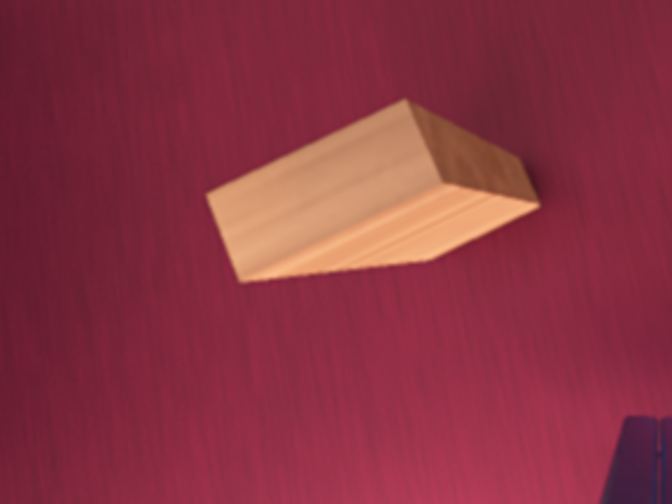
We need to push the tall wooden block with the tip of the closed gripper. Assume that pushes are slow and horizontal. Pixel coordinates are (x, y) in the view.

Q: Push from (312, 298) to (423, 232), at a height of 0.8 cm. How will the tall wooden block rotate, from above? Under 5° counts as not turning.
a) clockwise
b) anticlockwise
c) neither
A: c
